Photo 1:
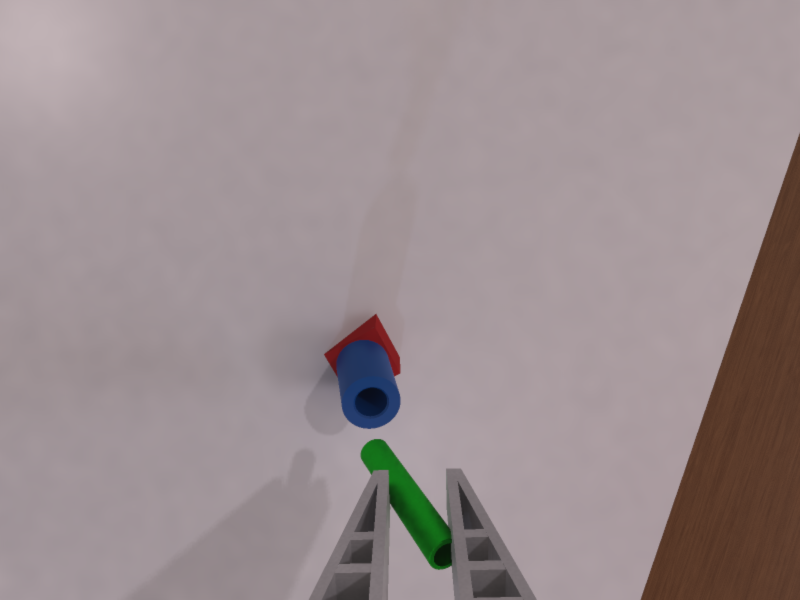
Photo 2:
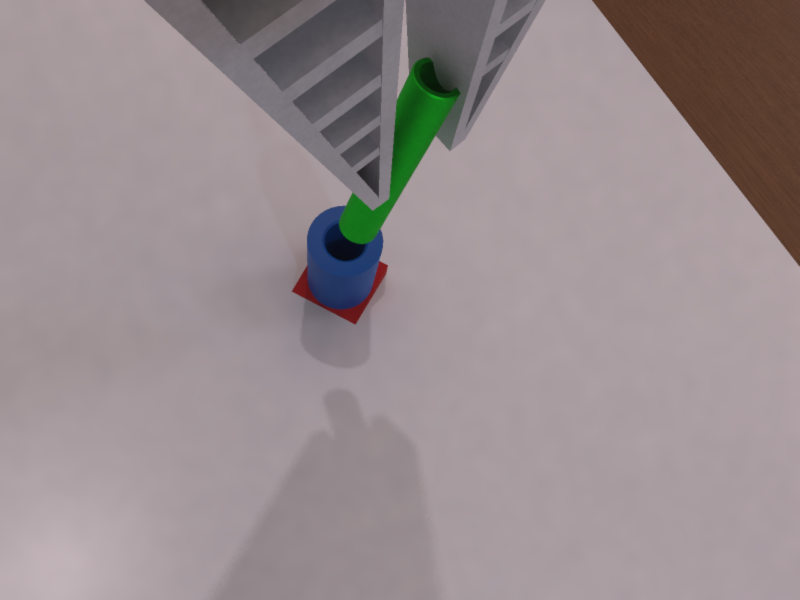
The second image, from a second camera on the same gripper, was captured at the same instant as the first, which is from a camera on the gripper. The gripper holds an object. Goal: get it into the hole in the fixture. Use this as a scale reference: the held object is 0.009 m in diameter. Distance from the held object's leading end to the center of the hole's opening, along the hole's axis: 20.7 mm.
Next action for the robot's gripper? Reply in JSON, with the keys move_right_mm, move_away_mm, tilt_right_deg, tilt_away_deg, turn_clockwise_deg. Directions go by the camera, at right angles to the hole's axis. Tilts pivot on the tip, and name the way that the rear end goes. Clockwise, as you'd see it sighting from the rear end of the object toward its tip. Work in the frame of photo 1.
{"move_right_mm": 2.3, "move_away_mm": -4.9, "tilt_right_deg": -15, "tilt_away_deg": -3, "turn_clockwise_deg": 0}
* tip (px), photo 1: (374, 451)
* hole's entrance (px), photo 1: (371, 402)
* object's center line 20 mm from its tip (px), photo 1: (400, 489)
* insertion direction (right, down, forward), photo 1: [-0.15, -0.34, 0.93]
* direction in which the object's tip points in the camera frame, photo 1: [-0.40, -0.33, 0.86]
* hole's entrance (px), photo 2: (345, 240)
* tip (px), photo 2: (358, 226)
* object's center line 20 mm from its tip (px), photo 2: (386, 174)
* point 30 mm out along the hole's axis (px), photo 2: (352, 186)
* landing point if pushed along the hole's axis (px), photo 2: (352, 259)
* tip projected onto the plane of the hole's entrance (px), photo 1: (367, 417)
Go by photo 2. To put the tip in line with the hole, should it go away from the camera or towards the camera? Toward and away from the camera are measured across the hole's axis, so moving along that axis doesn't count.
away
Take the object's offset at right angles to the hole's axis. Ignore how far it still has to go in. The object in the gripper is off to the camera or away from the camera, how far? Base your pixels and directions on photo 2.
To the camera, 5 mm.
